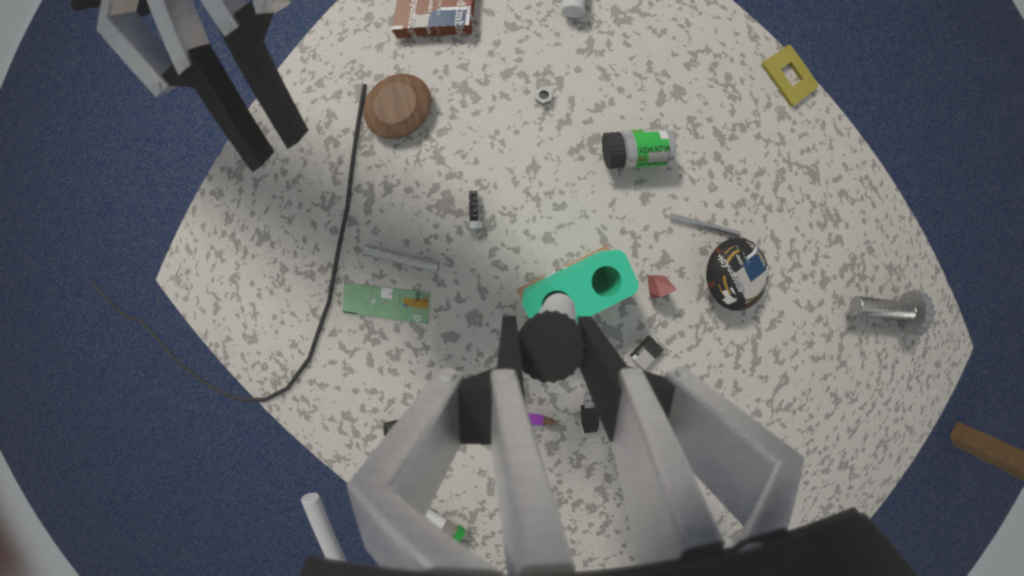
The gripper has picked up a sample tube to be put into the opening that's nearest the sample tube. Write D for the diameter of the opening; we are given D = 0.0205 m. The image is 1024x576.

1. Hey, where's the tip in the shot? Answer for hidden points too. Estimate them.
(559, 309)

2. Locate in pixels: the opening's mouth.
(557, 305)

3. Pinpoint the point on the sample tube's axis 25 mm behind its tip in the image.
(557, 315)

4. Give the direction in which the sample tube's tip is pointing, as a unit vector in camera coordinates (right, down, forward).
[0.15, -0.08, 0.99]

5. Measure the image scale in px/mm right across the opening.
1.5

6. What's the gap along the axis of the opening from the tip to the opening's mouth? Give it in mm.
Can't tell exactly when looking along the axis: roughly 0 to 28 mm. A look from the side would settle it.

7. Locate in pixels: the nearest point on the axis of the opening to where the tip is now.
(559, 309)

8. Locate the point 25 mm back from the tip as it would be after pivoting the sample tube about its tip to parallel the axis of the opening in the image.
(563, 315)

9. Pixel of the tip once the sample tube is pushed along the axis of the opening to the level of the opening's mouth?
(557, 306)

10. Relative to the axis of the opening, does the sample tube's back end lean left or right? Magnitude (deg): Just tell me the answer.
7 degrees left

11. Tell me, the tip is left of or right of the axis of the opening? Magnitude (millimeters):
0.0 mm

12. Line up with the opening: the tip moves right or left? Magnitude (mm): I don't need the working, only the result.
0.0 mm

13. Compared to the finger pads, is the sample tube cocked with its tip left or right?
Right

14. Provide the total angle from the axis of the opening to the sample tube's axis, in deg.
7
